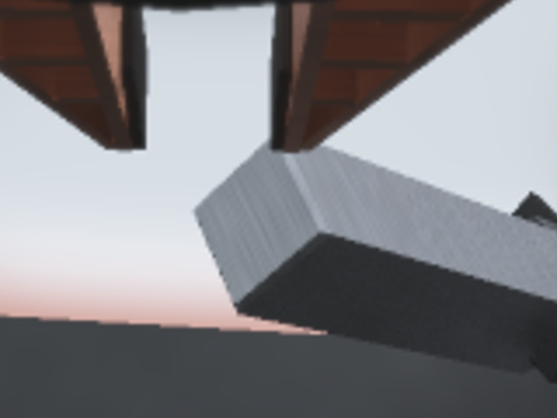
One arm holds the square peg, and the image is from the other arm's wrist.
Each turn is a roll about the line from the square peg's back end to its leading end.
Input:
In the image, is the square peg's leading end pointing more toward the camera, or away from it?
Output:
toward
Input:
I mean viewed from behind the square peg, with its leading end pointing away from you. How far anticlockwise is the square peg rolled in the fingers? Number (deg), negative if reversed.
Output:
13
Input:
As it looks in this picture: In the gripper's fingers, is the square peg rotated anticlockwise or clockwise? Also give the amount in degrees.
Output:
13° clockwise
